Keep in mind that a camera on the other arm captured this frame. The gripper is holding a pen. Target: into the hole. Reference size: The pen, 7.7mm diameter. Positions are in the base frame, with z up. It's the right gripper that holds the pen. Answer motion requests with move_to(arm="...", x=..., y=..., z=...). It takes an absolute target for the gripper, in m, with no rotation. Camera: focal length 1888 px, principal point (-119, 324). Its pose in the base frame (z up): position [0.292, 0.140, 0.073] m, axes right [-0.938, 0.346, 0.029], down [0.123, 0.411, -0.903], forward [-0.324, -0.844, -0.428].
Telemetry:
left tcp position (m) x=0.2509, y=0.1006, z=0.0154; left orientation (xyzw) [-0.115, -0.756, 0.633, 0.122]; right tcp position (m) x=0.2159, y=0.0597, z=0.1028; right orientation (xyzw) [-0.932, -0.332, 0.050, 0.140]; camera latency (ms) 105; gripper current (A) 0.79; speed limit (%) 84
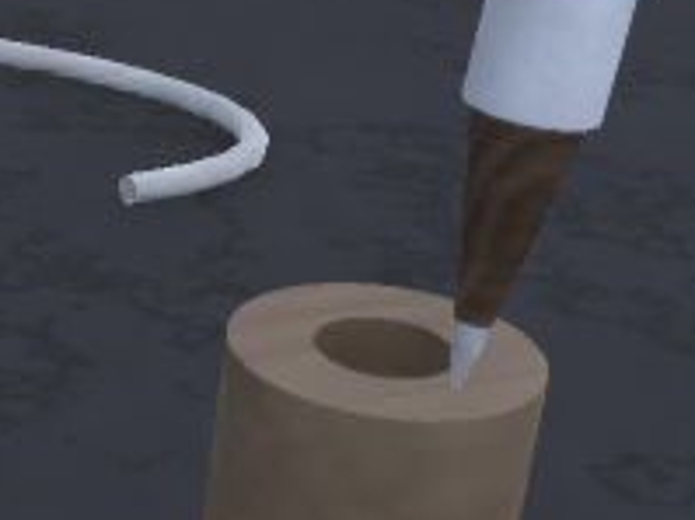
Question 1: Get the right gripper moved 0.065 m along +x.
move_to(arm="right", x=0.2809, y=0.0597, z=0.1028)
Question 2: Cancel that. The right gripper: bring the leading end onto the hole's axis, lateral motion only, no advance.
move_to(arm="right", x=0.2167, y=0.0535, z=0.1028)
